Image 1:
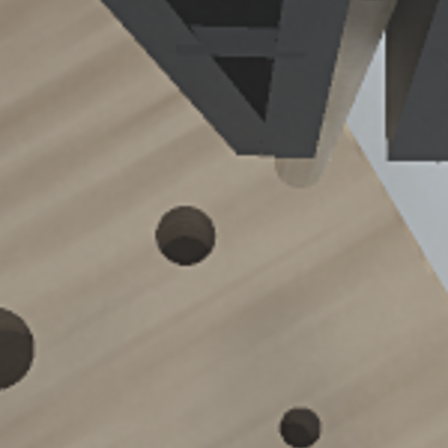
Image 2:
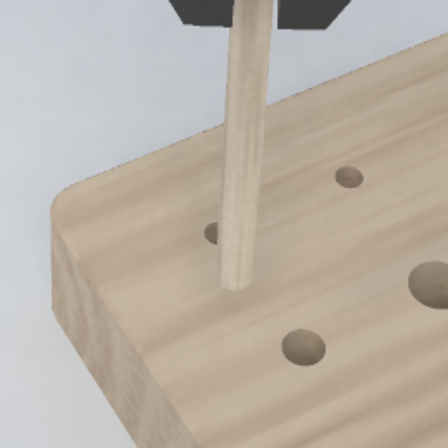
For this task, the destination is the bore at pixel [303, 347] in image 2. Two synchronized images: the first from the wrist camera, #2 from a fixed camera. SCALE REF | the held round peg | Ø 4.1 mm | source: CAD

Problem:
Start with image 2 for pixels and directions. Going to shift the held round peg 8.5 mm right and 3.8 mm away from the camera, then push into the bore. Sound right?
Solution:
No. Swing the held round peg's tail end 2 degrees toward the camera, pivoting on its tip. Then make that move, and slide it straight in.
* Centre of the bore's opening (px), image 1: [185, 235]
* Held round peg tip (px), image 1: [300, 162]
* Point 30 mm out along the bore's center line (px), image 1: [185, 160]
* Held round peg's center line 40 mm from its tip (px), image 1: [341, 44]
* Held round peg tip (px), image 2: [234, 275]
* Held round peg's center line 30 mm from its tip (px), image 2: [247, 75]
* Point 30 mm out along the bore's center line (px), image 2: [326, 175]
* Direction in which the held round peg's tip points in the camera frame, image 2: [-0.01, 0.77, 0.64]
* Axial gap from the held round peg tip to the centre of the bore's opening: 16.5 mm
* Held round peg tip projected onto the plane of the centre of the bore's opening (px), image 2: [226, 365]
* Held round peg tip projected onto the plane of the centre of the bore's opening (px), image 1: [290, 203]
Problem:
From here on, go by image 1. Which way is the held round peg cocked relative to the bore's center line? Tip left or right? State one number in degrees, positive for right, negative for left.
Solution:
-1
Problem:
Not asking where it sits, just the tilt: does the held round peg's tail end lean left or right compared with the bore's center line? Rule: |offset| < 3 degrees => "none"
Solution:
none
